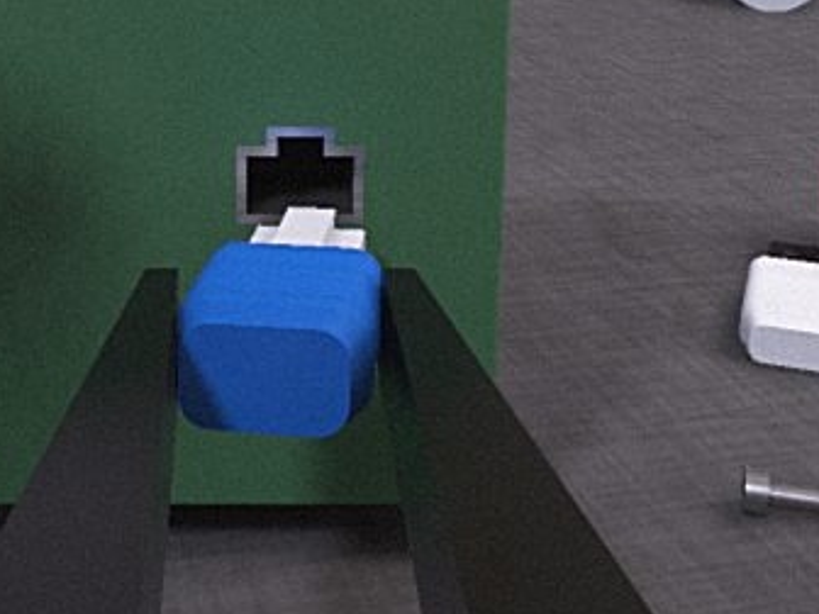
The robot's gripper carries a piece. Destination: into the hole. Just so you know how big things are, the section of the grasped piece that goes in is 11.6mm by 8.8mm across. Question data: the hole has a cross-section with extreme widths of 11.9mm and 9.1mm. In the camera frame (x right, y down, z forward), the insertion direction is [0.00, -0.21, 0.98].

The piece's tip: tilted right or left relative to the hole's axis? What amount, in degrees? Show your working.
Tip at x=311, y=257
30 mm back along its center line: x=275, y=348
If it were straight, that would be at x=326, y=383
The difference has a component of 46.4 px left
At about 11.09 px/mm, that's 46.4 / 11.09 = 4.2 mm
Its rear end leans asin(4.2 / 30) = 8° that way, so its tip points right
So: Right, 8°
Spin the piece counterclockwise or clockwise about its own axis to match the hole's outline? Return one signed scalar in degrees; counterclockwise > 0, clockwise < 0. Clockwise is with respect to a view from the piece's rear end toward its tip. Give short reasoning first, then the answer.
Across its tip, its midline runs from x=258, y=254 to x=364, y=259
Matched to the hole, that would run from x=258, y=254 to x=364, y=259
So it's rolled about 0°
So: 0
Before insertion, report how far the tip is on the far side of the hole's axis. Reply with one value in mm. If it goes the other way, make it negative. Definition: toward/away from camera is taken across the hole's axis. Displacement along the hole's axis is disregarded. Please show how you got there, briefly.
Tip at x=311, y=257, hole at x=300, y=185
Gap along the axis ≈ 3.8 mm
Pushed straight in, it lands at x=309, y=244
Its miss has a component of 59.9 px farther from the camera
Scale that way ≈ 8.48 px/mm
Offset = 59.9 / 8.48 = 7.1 mm
So: +7.1
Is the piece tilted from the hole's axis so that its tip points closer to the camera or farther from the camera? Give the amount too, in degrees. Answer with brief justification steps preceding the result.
Tip at x=311, y=257
30 mm back along its center line: x=275, y=348
If it were straight, that would be at x=326, y=383
The difference has a component of 37.5 px closer to the camera
At about 10.26 px/mm, that's 37.5 / 10.26 = 3.7 mm
Its rear end leans asin(3.7 / 30) = 7° that way, so its tip points farther from the camera
So: Farther, 7°
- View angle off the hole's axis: 19°
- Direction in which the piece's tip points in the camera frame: [0.15, -0.11, 0.98]
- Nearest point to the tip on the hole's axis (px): x=301, y=196
